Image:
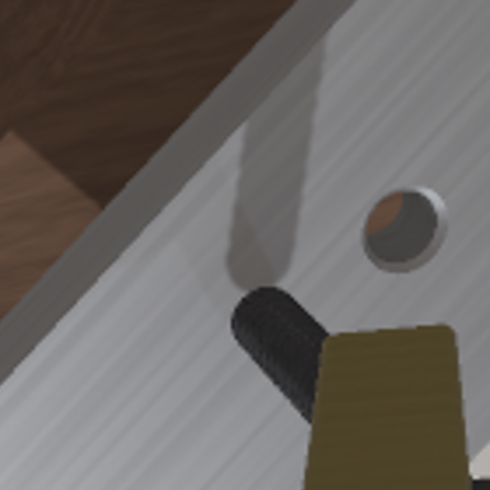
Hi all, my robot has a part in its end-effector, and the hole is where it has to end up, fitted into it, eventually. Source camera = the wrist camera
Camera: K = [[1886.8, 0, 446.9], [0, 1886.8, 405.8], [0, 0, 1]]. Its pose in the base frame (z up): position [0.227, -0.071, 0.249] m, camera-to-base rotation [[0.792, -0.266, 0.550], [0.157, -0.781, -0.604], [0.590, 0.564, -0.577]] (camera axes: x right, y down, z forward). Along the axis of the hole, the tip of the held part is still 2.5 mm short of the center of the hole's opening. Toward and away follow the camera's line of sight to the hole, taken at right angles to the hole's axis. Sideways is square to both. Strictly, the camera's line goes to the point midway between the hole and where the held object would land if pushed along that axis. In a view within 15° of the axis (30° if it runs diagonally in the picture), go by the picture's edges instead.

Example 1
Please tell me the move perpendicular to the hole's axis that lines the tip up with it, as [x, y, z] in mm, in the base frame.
[13.6, 5.1, 1.7]

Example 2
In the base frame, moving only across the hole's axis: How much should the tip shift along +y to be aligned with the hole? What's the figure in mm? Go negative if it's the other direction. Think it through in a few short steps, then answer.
Move down in the image ≈ -13.4 mm, along [-0.73, -0.68, 0.00]
Move farther from the camera ≈ 5.7 mm, along [0.65, -0.70, 0.29]
y: -13.4 × -0.68 + 5.7 × -0.7 = 5.1 mm
Answer: 5.1

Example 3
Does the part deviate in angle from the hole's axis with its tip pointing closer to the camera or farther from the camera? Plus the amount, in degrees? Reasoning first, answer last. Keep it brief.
Tip at [263, 318]
10 mm back along its center line: [310, 368]
If it were straight, that would be at [310, 369]
The difference has a component of 0.9 px closer to the camera
At about 10.69 px/mm, that's 0.9 / 10.69 = 0.1 mm
Its back end leans asin(0.1 / 10) = 1° that way, so its tip points farther from the camera
Answer: farther, 1 degree

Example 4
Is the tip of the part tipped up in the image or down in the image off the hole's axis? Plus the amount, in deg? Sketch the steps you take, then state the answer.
Tip at [263, 318]
10 mm back along its center line: [310, 368]
If it were straight, that would be at [310, 369]
The difference has a component of 0.7 px up in the image
At about 12.91 px/mm, that's 0.7 / 12.91 = 0.1 mm
Its back end leans asin(0.1 / 10) = 1° that way, so its tip points down in the image
Answer: down, 1 degree

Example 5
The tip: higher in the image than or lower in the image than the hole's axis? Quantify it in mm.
lower, 13.4 mm

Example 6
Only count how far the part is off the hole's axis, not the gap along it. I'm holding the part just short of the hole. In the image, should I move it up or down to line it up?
up

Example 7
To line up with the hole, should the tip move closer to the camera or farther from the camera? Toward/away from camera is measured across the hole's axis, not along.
farther

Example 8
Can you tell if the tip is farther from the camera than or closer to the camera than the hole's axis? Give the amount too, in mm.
closer, 5.7 mm

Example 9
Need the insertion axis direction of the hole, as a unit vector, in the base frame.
[0.20, -0.21, -0.96]

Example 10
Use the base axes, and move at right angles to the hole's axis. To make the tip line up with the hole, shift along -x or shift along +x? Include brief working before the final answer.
Move down in the image ≈ -13.4 mm, along [-0.73, -0.68, 0.00]
Move farther from the camera ≈ 5.7 mm, along [0.65, -0.70, 0.29]
x: -13.4 × -0.73 + 5.7 × 0.65 = 13.5 mm
Answer: +x
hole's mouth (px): [405, 229]
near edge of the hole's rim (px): [382, 206]
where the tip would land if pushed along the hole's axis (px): [252, 306]
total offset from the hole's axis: 14.6 mm
